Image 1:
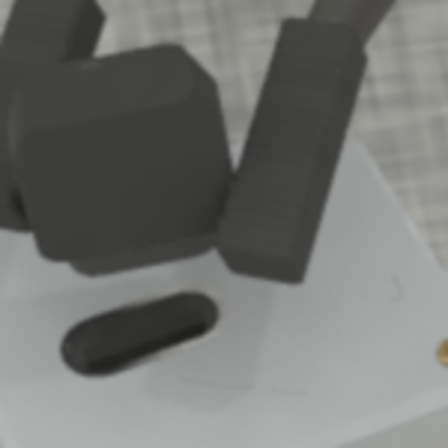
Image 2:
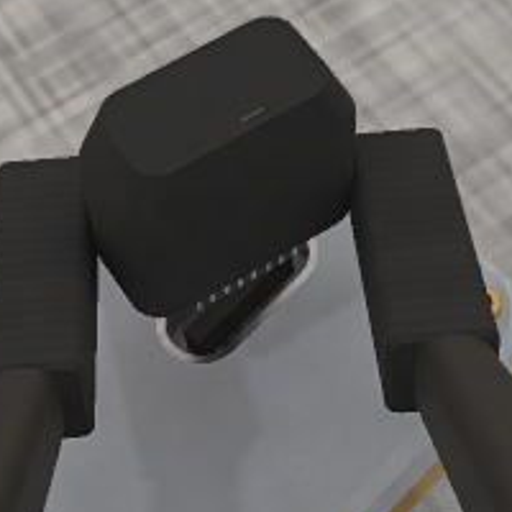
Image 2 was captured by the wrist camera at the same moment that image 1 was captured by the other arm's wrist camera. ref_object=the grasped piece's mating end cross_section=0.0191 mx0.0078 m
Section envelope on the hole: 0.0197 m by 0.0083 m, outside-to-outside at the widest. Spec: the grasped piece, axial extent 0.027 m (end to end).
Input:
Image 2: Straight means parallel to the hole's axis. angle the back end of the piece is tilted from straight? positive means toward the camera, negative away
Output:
-2°

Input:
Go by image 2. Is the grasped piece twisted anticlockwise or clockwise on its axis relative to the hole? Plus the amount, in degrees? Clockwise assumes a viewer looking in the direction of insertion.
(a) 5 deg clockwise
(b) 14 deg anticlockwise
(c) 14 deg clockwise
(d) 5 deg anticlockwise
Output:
c

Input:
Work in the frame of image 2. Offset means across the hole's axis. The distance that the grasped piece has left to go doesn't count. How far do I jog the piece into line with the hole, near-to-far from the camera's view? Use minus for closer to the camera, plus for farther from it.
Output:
+2.9 mm

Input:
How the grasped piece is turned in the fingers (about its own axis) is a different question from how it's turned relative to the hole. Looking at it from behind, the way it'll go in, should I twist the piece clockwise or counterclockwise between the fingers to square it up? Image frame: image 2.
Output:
clockwise

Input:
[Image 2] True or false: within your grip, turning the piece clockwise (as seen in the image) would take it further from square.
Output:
False

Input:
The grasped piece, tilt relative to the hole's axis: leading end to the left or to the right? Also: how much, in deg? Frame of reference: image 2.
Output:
3 deg left

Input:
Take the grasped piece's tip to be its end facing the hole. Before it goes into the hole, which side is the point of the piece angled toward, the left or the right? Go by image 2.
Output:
It's angled toward the left.
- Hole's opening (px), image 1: (144, 331)
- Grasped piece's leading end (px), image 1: (145, 244)
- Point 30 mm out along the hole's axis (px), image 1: (117, 160)
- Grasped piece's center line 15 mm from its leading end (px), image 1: (124, 160)
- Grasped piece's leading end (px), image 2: (226, 256)
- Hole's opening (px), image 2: (237, 287)
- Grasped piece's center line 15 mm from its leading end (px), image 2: (220, 174)
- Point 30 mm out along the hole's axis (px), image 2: (212, 140)
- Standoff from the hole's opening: 12.7 mm
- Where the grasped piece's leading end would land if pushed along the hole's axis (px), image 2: (236, 311)
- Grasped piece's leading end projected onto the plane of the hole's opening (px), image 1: (155, 314)

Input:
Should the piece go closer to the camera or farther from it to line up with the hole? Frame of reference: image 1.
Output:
Closer

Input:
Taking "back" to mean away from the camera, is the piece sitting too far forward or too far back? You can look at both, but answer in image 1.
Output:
too far back
